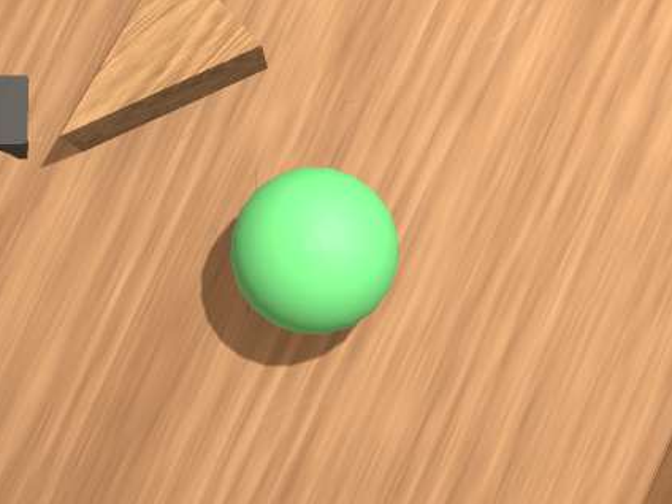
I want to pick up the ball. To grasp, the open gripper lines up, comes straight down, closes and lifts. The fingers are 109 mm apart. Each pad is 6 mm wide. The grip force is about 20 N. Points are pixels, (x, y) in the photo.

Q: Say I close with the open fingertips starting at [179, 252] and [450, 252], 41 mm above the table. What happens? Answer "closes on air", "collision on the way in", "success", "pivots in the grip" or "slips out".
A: success
